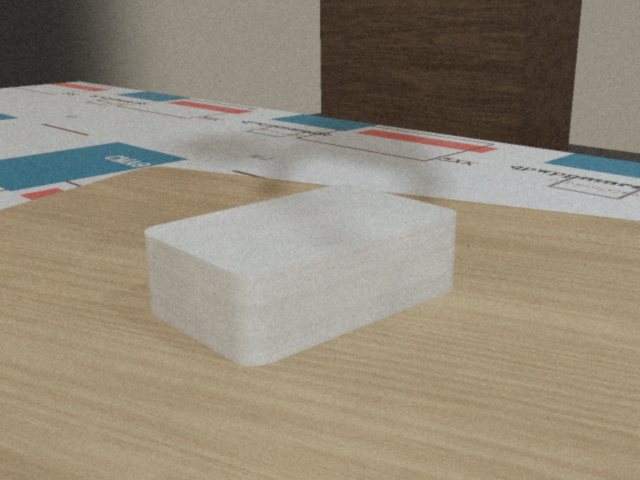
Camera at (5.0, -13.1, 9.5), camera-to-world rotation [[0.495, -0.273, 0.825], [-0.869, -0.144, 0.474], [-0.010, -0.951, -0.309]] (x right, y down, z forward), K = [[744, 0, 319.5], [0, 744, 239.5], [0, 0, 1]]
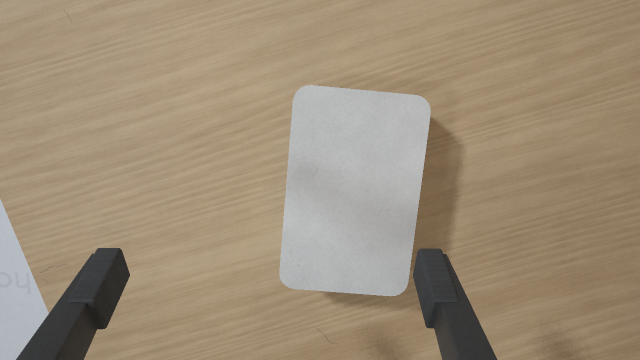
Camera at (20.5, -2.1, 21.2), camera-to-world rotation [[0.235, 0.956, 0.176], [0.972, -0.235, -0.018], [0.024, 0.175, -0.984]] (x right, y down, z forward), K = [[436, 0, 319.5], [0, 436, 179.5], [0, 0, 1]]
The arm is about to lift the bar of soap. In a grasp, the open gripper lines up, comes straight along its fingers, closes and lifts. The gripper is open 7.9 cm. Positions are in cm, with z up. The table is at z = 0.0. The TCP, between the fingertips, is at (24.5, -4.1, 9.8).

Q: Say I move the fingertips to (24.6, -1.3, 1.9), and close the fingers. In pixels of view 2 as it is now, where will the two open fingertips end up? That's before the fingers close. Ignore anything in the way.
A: (260, 187) and (435, 188)

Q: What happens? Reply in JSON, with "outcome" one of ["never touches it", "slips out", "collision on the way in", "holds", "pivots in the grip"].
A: {"outcome": "holds"}
